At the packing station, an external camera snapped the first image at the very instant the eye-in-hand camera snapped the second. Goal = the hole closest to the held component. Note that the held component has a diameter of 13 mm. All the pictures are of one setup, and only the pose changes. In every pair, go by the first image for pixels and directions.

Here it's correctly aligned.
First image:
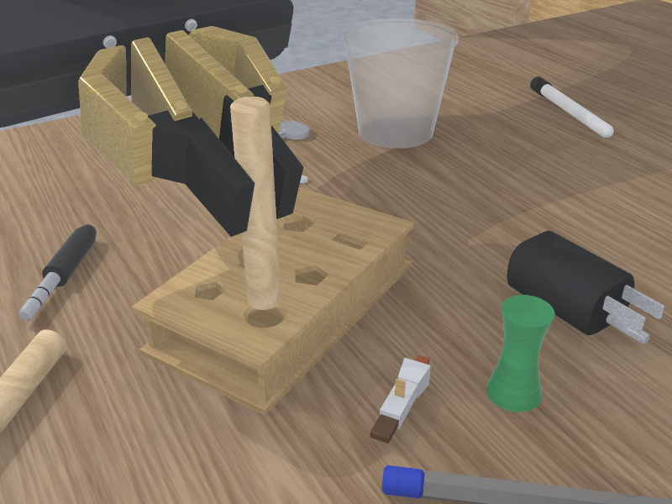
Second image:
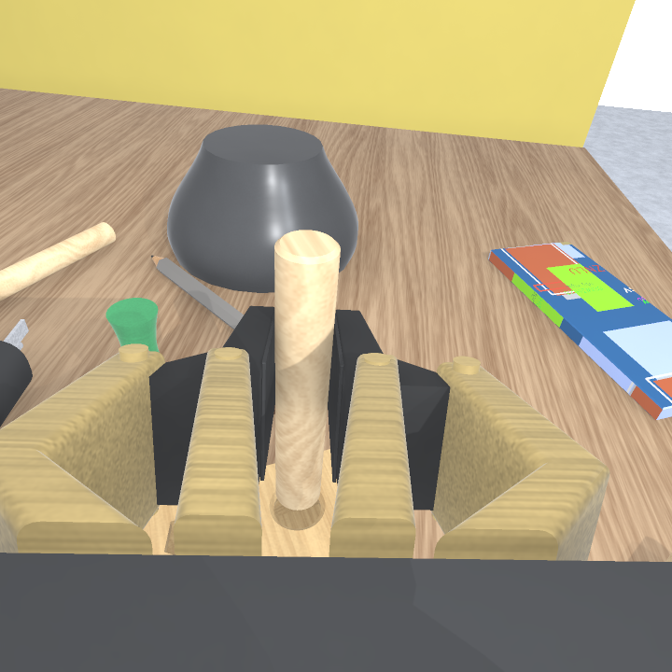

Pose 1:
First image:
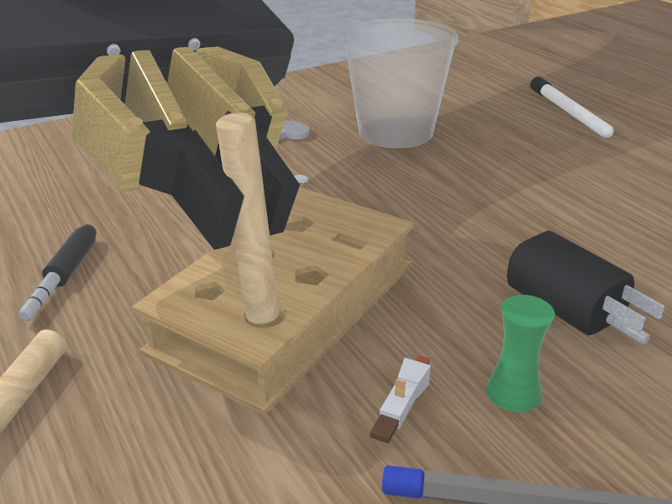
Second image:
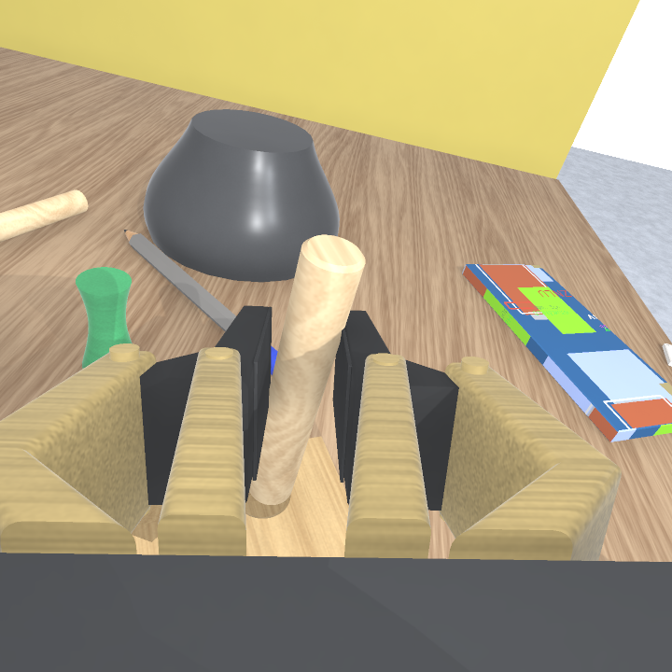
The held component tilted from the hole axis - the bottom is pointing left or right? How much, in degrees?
right, 3°

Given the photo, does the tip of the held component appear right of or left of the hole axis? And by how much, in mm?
left, 1 mm

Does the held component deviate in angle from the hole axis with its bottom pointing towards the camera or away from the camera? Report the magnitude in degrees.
towards, 1°
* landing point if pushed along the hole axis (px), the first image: (262, 318)
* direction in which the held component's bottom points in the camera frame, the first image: [0.06, 0.84, 0.54]

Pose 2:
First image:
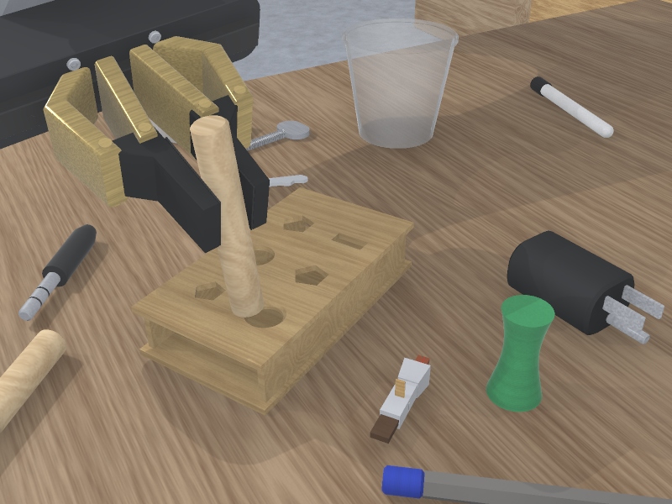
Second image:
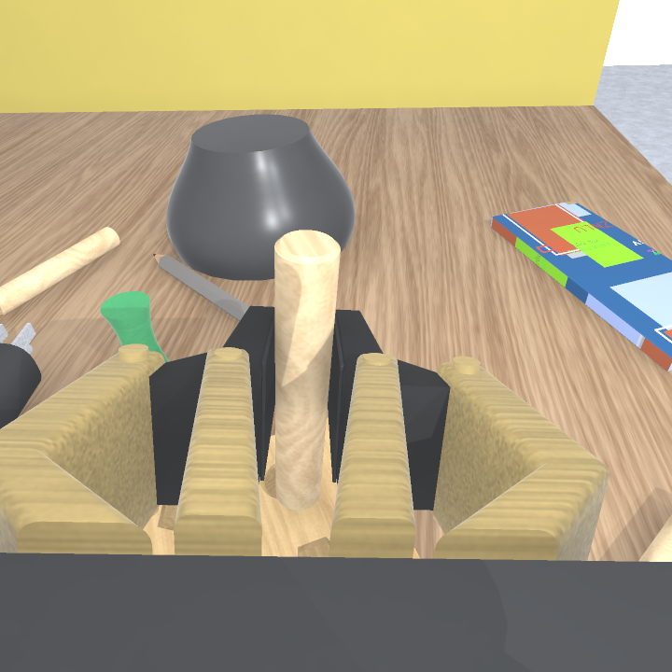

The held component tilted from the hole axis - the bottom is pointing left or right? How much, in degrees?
right, 5°

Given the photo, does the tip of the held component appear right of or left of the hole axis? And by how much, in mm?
left, 6 mm

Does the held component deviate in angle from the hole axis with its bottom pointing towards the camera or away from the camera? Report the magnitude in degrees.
away, 3°
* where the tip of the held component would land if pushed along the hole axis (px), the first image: (248, 309)
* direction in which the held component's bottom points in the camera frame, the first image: [0.09, 0.79, 0.61]

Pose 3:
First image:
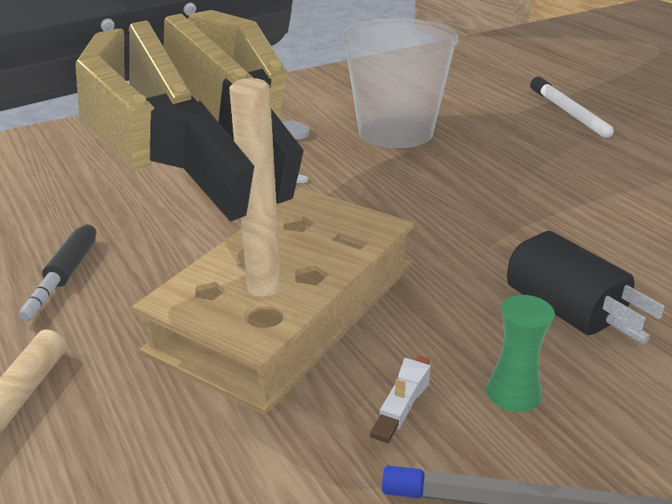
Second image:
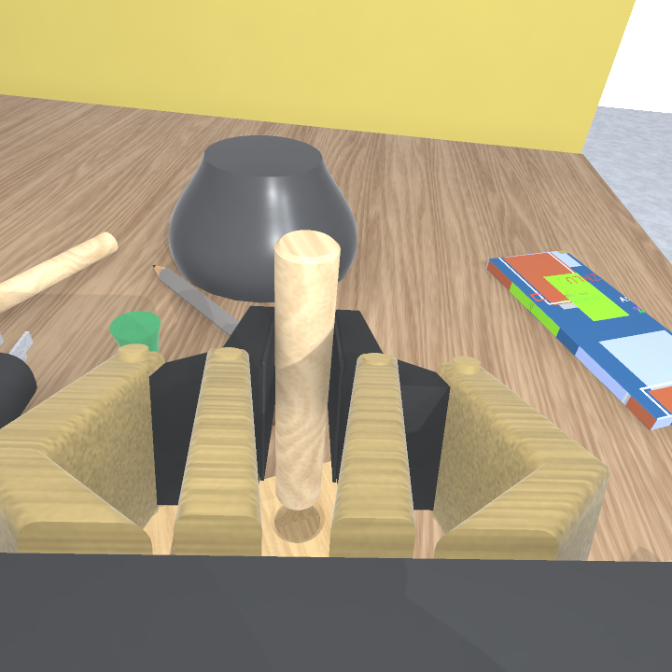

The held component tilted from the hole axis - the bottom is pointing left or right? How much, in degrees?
0°

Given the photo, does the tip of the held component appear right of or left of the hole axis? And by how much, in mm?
0 mm

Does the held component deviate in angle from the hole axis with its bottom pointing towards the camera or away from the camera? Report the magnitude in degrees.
0°
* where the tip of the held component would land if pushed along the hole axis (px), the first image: (265, 314)
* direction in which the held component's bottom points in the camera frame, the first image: [0.01, 0.84, 0.55]

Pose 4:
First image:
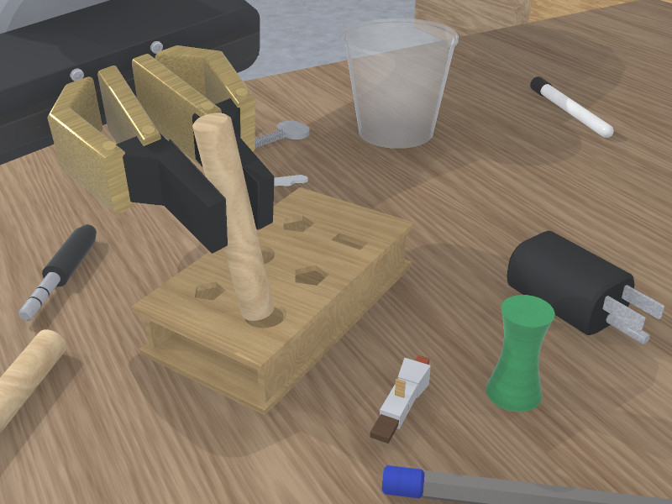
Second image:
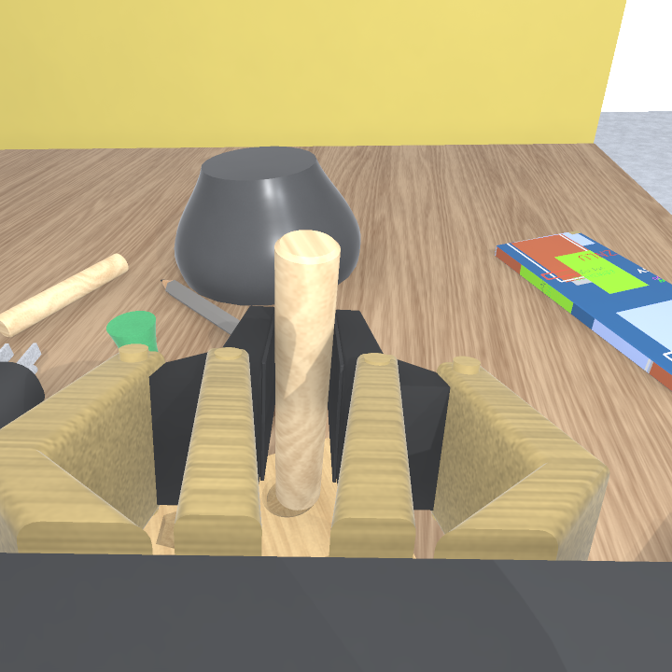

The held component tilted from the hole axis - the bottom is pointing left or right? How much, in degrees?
right, 7°

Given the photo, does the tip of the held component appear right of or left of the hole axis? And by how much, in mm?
left, 3 mm
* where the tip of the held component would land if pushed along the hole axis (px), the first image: (258, 315)
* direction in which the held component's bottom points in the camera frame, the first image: [0.13, 0.82, 0.56]
